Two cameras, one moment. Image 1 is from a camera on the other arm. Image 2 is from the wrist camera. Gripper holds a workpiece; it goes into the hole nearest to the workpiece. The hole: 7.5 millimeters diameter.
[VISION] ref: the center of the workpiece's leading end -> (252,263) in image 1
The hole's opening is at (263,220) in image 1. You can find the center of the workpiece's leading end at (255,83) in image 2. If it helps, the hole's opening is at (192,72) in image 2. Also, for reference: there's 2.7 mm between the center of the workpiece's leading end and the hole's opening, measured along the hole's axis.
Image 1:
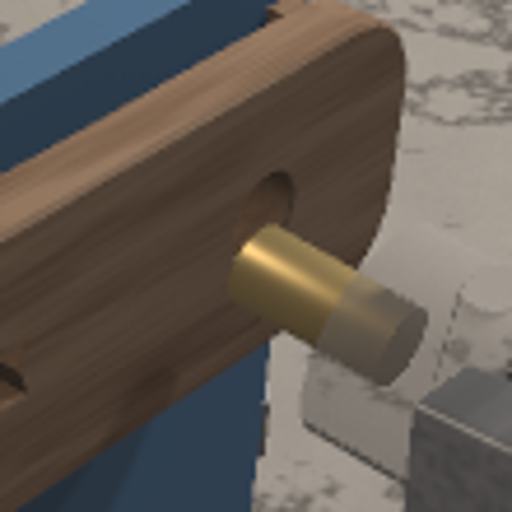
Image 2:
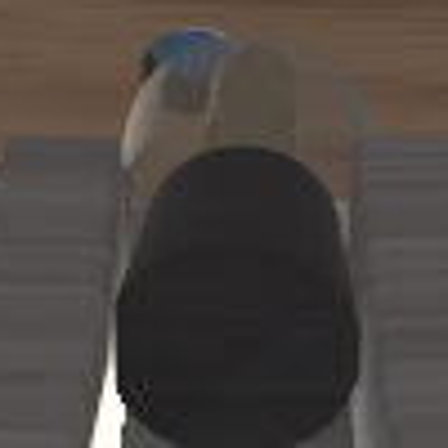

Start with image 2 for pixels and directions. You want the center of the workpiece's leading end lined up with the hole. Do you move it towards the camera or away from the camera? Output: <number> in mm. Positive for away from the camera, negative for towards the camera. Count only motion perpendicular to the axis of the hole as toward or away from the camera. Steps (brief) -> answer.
Image 2: leading end at (255,83), hole at (192,72)
Image 1: leading end at (252,263), hole at (263,220)
Let g be the gap along the axis, d the offset away from image 2's camera, and s the offset to the right in image 2
s ≈ 4.8 mm
In image 2 it looks 0.7 mm out along the axis: 0.5 g + 0.87 d - 0.03 s = 0.7
In image 1 it looks 0.6 mm out along the axis: 0.88 g - 0.28 d - 0.39 s = 0.6
Solving: g = 2.6 mm, d = -0.5 mm
Answer: +0.5

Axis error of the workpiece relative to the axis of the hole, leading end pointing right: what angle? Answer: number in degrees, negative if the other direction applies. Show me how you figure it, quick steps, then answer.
Leading end at (255,83)
30 mm back along its center line: (239,275)
If it were straight, that would be at (258,321)
The difference has a component of 20.1 px left
At about 15.96 px/mm, that's 20.1 / 15.96 = 1.3 mm
Its back end leans asin(1.3 / 30) = 2° that way, so its leading end points right
Answer: +2

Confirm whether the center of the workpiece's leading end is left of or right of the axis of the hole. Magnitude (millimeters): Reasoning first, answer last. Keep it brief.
Leading end at (255,83), hole at (192,72)
Gap along the axis ≈ 2.7 mm
Pushed straight in, it lands at (255,66)
Its miss has a component of 62.5 px right
Scale that way ≈ 12.97 px/mm
Offset = 62.5 / 12.97 = 4.8 mm
Answer: 4.8 mm right

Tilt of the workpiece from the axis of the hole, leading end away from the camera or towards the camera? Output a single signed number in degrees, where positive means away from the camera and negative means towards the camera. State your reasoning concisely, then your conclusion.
If it were straight, the workpiece would be seen about 30° from end-on
It's seen about 24° from end-on
Its back end leans 30 - 24 = 6° towards the camera, so its leading end points away from the camera
Answer: +6
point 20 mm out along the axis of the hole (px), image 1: (475,317)
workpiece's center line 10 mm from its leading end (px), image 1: (358,323)
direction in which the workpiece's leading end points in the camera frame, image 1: [-0.77, -0.53, 0.37]
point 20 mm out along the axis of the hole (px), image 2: (186,217)
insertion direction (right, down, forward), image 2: [0.02, -0.36, 0.93]
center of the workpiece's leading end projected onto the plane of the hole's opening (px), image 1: (225,250)
